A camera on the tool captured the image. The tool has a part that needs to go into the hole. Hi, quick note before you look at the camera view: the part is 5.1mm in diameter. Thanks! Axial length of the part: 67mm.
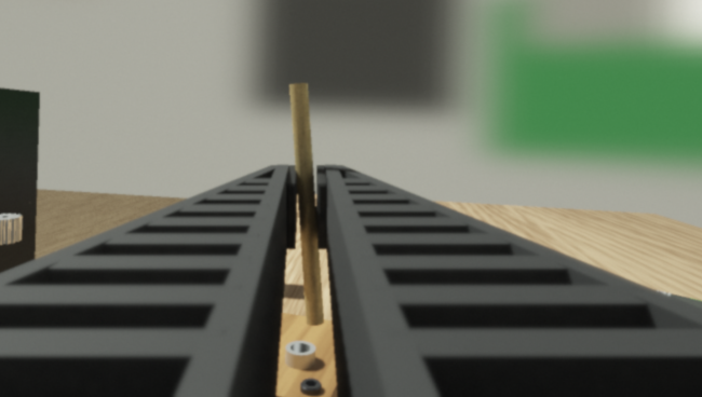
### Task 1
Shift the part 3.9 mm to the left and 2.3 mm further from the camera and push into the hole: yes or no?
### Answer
No. Swing the part's tail end 6° to the right, pivoting on its tip. Then make that move, and guide it straight in.

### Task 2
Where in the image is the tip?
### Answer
x=315, y=322

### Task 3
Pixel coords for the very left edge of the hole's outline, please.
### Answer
x=290, y=347

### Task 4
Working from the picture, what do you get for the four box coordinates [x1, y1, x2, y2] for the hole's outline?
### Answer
[290, 343, 310, 352]

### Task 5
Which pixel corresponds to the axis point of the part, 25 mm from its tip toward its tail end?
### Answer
x=308, y=232

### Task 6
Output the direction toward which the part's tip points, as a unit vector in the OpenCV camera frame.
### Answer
[0.07, 1.00, -0.01]

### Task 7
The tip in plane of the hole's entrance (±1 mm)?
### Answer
no

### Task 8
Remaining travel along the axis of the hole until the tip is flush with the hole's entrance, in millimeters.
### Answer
8.5 mm

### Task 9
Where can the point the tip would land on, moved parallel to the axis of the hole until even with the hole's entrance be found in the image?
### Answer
x=314, y=352
